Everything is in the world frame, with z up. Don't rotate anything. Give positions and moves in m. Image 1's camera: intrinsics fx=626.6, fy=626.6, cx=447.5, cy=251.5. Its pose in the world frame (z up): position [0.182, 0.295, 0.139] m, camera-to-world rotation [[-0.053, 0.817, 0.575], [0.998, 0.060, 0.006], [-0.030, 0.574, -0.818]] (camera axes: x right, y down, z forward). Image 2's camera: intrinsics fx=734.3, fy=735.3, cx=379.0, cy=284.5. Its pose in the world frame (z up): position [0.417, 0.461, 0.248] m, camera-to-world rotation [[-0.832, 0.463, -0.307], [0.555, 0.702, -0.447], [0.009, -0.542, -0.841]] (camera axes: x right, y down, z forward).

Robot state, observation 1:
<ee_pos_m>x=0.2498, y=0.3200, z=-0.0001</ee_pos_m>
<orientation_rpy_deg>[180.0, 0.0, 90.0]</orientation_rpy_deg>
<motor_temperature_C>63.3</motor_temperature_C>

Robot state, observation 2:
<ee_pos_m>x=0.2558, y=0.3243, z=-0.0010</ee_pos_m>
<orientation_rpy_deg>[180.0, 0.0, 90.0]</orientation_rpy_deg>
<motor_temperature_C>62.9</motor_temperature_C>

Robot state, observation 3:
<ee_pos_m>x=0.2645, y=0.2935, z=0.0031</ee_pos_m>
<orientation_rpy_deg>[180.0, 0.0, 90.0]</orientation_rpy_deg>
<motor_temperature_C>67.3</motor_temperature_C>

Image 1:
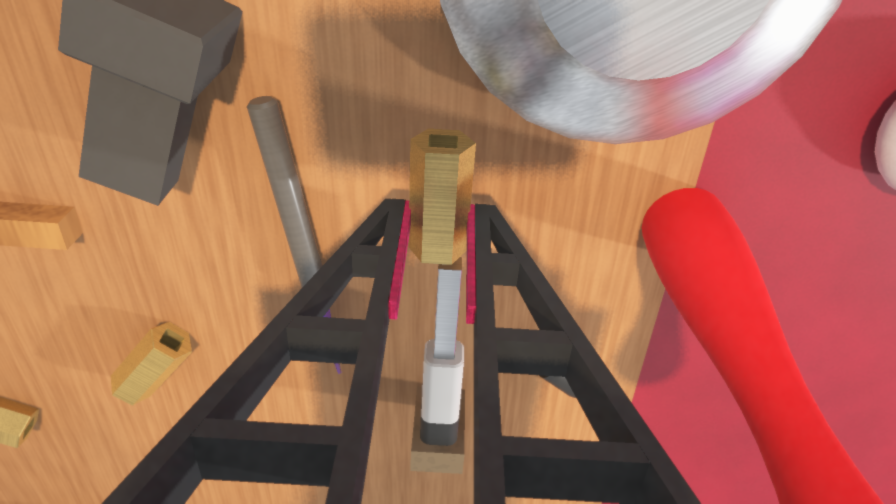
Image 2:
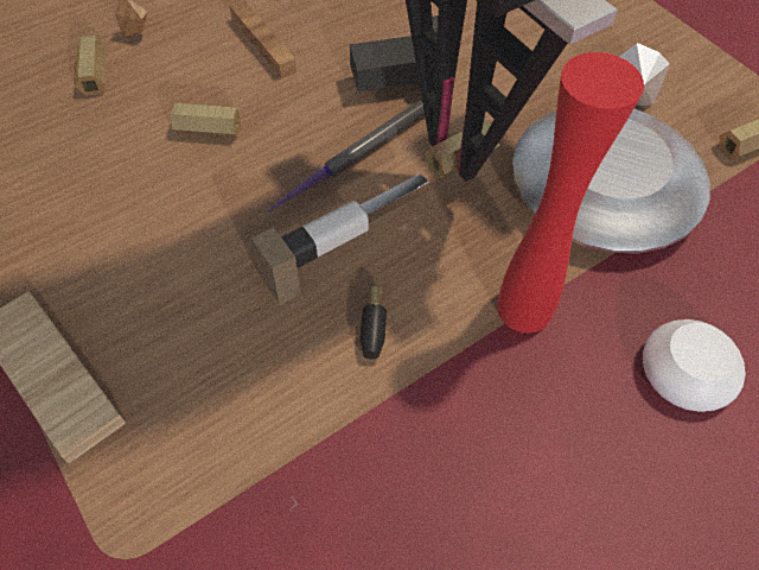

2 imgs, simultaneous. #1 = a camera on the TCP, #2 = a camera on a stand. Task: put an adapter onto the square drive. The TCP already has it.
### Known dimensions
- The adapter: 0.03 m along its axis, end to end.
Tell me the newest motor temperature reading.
67.3 C

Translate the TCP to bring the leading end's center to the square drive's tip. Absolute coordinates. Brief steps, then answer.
Now at x=0.2645, y=0.2935, z=0.0031
Move by x=0.0075, y=0.0036, z=-0.0048
x: 0.2645 + 0.0075 = 0.2720
y: 0.2935 + 0.0036 = 0.2971
z: 0.0031 - 0.0048 = -0.0017
Answer: x=0.2720, y=0.2971, z=-0.0017

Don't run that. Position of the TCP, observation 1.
x=0.2498, y=0.3200, z=-0.0001
